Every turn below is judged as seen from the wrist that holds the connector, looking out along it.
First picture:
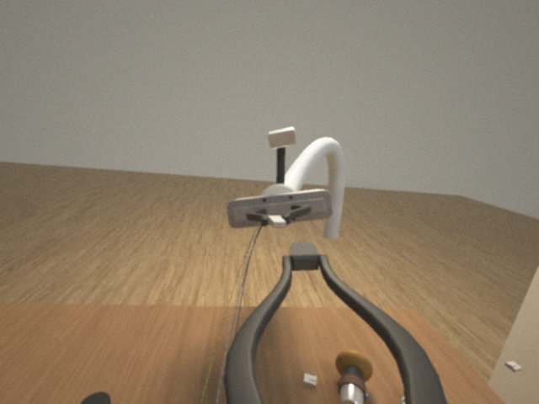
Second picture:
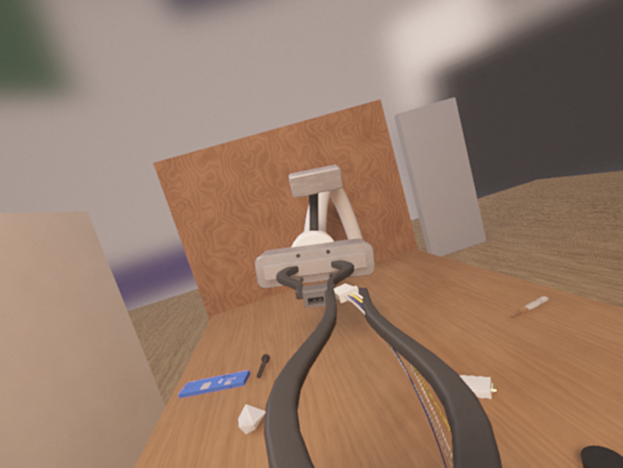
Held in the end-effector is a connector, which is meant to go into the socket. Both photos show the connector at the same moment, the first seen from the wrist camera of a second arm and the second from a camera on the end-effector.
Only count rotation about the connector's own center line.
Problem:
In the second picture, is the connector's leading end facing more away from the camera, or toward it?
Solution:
Away

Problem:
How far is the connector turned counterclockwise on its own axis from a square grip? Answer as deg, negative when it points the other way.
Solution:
16
